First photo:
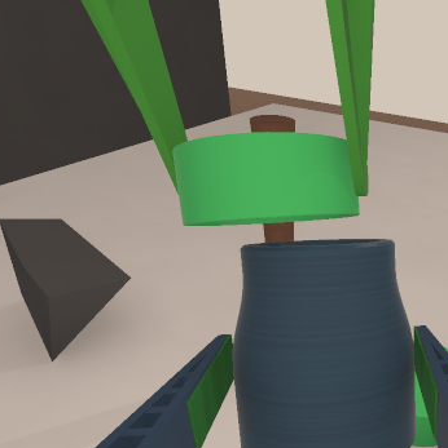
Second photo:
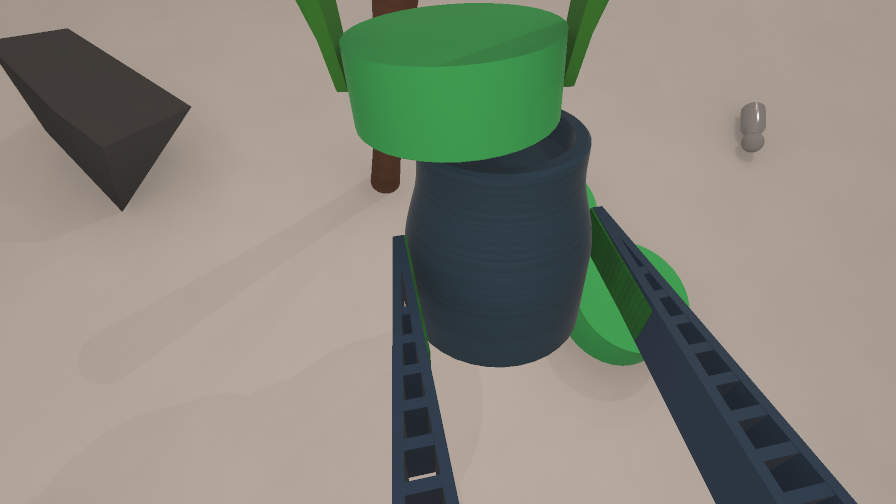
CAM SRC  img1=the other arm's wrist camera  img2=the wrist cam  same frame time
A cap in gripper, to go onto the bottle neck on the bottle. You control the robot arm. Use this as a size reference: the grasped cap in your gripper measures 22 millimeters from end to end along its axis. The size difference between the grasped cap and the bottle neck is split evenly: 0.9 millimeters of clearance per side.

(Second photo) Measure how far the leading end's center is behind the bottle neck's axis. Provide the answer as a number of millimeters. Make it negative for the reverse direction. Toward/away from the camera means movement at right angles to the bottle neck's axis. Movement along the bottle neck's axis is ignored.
-5.5
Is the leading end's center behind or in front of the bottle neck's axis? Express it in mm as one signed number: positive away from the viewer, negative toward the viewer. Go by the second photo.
-5.5
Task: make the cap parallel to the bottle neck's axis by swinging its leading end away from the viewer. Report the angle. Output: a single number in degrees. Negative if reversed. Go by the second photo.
0
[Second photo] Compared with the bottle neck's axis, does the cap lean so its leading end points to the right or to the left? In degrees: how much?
right, 2°
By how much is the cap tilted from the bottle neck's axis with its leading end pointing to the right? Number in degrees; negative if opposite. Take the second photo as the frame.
2
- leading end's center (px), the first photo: (275, 220)
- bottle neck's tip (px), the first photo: (319, 242)
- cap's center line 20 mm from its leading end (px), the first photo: (268, 156)
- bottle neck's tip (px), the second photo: (501, 131)
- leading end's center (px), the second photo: (456, 114)
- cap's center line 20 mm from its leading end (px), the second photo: (452, 36)
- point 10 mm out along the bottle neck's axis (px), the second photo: (503, 97)
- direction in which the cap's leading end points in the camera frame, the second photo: [0.06, 0.78, 0.63]
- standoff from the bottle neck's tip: 7.6 mm
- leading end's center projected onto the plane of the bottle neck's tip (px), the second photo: (457, 139)
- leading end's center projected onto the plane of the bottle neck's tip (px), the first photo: (276, 244)
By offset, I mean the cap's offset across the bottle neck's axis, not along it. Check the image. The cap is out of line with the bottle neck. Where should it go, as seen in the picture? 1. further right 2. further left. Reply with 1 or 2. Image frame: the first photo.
1
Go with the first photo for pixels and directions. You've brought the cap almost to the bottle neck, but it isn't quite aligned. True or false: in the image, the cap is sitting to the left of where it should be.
True
